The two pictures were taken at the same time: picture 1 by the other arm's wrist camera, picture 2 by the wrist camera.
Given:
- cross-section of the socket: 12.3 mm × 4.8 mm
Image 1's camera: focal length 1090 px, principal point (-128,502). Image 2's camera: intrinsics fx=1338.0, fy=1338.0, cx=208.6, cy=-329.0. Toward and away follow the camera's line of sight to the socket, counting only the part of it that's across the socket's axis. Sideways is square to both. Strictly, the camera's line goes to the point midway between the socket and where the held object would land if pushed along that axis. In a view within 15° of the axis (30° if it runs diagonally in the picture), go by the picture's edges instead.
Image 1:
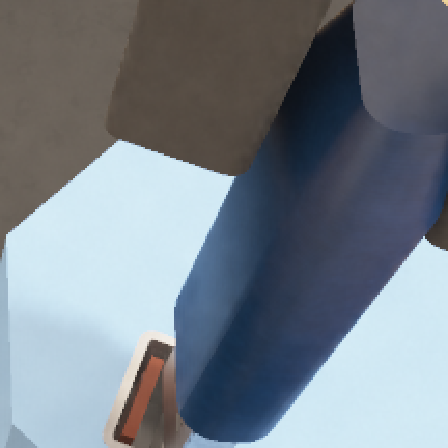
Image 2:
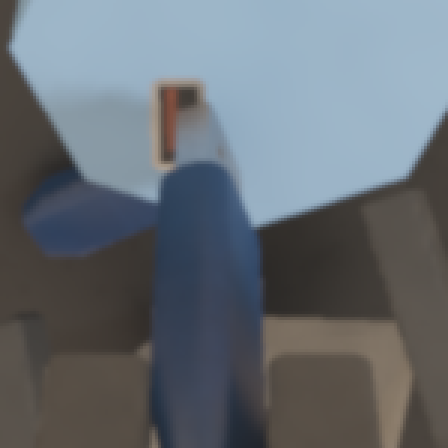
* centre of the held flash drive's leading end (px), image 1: (185,424)
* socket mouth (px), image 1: (153,396)
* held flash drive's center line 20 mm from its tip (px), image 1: (253,313)
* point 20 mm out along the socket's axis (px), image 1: (215,286)
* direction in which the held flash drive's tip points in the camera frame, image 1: [-0.01, 0.38, 0.92]
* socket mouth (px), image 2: (178,124)
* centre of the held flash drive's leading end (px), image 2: (209,141)
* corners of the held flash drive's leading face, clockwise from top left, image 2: (176,109), (210,99), (241,173), (207,183)
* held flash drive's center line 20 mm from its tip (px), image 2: (209,266)
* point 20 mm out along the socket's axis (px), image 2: (177,249)
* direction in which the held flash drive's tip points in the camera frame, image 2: [0.00, -0.36, 0.93]
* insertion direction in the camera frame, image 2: [-0.01, -0.37, 0.93]
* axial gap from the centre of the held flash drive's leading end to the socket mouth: 1 mm
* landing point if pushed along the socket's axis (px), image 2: (209,137)
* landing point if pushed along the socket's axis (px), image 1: (183,427)

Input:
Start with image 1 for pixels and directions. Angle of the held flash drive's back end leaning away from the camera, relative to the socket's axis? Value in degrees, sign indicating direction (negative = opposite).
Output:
0.9

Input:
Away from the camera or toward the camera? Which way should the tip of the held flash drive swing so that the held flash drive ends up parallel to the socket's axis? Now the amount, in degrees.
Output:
0.9° away

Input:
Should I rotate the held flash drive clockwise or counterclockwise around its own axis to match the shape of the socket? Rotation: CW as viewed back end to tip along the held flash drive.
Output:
clockwise

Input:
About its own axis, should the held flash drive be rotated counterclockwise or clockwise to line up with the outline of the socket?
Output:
clockwise

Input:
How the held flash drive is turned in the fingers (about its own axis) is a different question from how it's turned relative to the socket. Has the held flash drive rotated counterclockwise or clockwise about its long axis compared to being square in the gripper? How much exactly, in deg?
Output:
18.7° counterclockwise

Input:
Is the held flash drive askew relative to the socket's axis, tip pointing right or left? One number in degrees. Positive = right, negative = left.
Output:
0.9

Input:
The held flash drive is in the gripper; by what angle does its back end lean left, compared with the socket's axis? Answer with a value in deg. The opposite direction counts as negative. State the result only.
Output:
0.9

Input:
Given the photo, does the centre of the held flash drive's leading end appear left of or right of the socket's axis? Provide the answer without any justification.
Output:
right

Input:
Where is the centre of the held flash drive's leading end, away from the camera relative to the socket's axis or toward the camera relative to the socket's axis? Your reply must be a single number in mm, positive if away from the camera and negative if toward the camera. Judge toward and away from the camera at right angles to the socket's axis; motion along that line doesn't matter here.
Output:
-1

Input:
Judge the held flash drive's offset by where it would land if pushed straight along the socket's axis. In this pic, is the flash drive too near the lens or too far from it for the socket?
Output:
Too near
